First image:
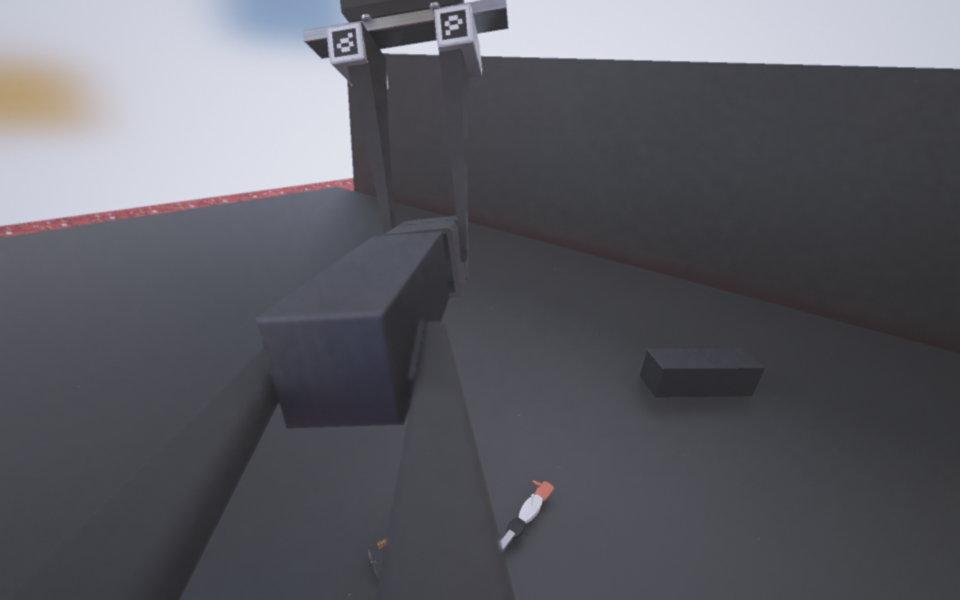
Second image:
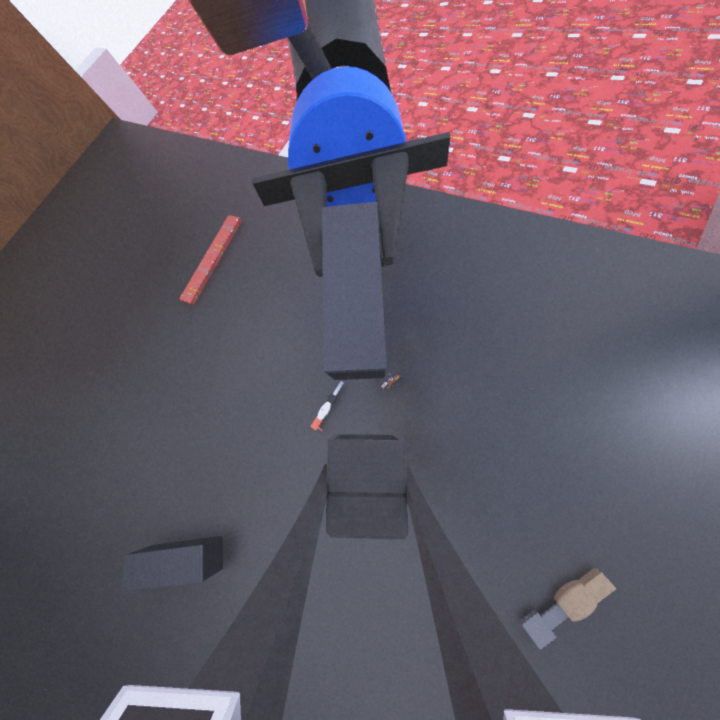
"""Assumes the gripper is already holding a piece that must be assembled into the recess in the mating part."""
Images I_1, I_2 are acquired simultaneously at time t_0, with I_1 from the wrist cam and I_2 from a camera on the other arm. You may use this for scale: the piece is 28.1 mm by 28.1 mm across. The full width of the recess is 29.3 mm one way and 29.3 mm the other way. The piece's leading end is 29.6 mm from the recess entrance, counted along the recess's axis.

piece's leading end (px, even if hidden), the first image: (412, 267)
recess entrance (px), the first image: (421, 266)
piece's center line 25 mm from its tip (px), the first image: (398, 286)
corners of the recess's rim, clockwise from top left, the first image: (386, 239), (446, 233), (455, 292), (398, 297)
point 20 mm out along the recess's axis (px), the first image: (411, 278)
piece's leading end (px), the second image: (357, 375)
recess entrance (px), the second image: (365, 436)
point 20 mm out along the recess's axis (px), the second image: (365, 396)
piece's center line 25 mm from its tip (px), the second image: (355, 327)
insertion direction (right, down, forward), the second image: [0.00, 0.98, -0.20]
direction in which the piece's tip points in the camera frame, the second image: [0.03, 0.98, -0.21]
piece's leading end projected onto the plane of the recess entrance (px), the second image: (357, 438)
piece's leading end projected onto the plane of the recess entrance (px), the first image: (427, 250)

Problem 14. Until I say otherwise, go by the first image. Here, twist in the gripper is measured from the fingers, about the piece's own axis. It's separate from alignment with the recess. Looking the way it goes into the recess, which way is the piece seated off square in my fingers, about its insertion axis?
Counterclockwise

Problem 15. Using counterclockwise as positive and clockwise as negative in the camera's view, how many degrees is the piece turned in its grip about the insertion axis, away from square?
+5°

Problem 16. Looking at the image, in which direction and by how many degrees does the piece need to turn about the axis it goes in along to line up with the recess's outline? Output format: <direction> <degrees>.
counterclockwise 2

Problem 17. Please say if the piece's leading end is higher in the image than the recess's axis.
yes

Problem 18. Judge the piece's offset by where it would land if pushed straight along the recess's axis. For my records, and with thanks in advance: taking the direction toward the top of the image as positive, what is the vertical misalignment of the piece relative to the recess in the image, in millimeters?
+8 mm

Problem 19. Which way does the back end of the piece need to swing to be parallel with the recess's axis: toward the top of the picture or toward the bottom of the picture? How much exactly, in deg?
0 degrees

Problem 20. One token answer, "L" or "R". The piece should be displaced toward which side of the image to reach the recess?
L

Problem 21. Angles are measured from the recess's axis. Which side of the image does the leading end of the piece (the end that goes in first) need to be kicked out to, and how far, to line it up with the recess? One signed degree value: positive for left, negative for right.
-2°

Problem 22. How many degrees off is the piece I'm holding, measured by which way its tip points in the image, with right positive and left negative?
-2°
